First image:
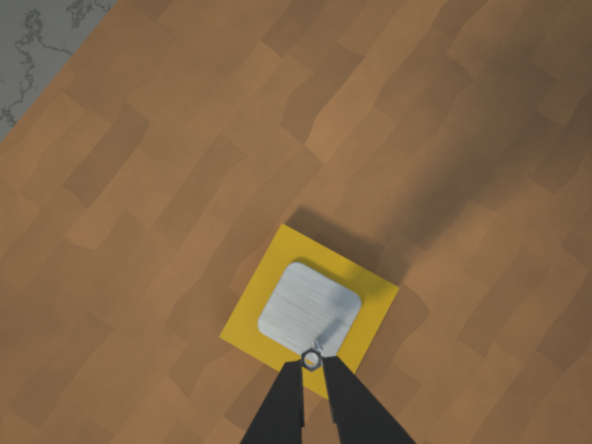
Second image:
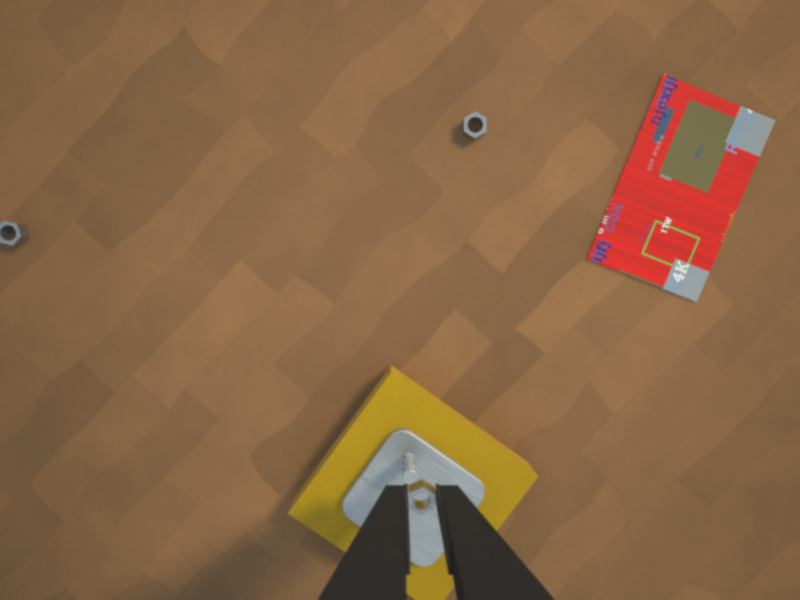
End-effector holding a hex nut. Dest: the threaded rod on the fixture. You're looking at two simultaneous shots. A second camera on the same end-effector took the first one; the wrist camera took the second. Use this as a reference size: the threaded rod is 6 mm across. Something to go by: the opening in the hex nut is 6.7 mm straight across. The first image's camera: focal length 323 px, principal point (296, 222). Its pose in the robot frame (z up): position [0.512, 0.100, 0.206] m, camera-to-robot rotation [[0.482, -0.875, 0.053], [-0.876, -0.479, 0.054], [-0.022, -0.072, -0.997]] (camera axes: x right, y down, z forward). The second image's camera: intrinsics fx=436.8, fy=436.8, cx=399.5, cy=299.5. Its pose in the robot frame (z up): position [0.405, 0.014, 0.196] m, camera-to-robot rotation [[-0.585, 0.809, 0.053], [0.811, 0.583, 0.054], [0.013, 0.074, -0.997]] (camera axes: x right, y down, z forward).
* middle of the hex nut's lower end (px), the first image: (311, 357)
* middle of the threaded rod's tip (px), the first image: (318, 354)
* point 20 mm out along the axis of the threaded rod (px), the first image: (320, 369)
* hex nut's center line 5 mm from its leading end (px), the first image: (311, 359)
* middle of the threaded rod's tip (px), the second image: (409, 477)
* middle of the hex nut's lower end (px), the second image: (420, 492)
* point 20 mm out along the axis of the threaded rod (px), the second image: (412, 506)
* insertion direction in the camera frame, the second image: [-0.01, -0.07, 1.00]
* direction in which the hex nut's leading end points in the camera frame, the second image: [-0.03, -0.18, 0.98]
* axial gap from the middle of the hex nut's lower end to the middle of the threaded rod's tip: 8 mm
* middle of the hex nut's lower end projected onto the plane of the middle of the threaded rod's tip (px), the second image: (419, 481)
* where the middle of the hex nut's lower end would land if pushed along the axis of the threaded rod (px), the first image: (311, 352)
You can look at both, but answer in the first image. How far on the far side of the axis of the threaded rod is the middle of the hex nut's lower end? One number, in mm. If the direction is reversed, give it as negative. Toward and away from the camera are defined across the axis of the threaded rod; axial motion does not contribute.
-2
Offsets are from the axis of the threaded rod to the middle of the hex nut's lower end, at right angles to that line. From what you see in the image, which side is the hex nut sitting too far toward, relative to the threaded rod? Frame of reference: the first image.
The left
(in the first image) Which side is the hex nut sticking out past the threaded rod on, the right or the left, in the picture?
left
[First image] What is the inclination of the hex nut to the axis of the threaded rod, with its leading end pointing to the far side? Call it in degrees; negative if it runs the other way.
5.9
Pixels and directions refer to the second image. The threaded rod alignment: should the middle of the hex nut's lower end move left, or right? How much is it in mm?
3 mm left
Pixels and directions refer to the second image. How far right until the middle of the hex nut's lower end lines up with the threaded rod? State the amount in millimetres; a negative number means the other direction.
-3
